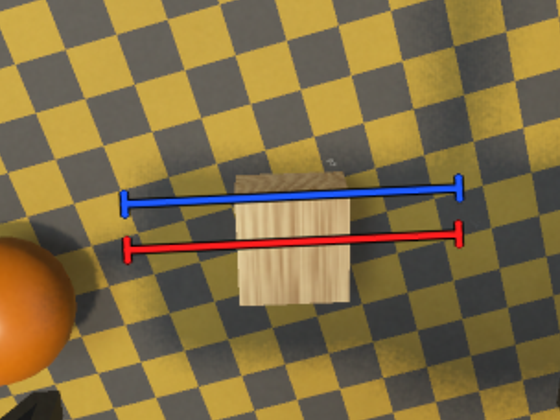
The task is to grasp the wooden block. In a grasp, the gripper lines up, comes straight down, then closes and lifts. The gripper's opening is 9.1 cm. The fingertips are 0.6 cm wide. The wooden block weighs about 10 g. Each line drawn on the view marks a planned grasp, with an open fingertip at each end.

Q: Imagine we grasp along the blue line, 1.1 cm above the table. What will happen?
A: It's held firmly, and lifts cleanly.
